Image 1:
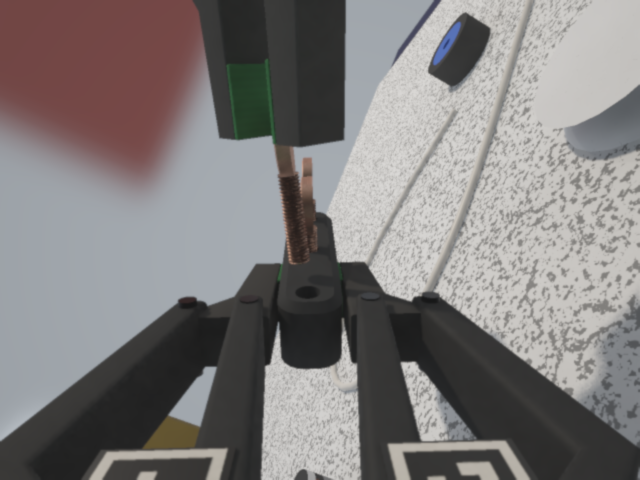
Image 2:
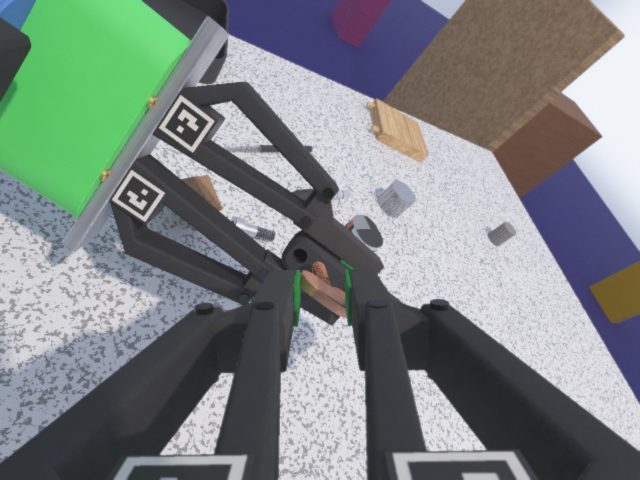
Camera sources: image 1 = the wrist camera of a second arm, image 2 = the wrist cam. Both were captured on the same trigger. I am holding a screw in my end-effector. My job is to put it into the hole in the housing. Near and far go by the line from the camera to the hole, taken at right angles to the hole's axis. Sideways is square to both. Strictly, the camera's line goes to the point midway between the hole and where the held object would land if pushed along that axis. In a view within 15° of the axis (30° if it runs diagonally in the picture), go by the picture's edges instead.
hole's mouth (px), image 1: (307, 292)
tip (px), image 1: (299, 261)
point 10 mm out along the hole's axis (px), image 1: (307, 257)
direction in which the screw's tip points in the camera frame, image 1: [0.11, 0.95, 0.30]
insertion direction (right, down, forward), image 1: [0.01, 0.91, 0.41]
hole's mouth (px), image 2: (299, 256)
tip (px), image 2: (318, 268)
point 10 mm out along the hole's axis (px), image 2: (296, 262)
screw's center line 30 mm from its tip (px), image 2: (324, 291)
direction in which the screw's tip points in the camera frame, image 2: [-0.08, -0.23, 0.97]
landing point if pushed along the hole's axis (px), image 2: (318, 265)
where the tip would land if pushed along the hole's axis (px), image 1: (300, 276)
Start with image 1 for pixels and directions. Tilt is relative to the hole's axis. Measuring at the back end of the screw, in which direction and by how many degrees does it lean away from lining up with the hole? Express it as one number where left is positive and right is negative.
+5°
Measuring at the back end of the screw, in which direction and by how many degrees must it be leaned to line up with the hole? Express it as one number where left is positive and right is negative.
-5°
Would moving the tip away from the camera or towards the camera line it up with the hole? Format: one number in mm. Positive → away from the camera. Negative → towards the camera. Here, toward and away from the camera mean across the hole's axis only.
-9.0
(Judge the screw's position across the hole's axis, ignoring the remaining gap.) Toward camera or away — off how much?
9.0 mm away from the camera.
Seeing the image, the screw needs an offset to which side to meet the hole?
The right
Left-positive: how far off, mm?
2.0 mm
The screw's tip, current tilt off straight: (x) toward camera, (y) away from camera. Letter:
x
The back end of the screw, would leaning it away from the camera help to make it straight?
No
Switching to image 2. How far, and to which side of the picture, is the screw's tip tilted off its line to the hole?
8° to the left
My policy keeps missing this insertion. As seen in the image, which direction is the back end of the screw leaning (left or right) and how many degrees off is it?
Right, 8 degrees
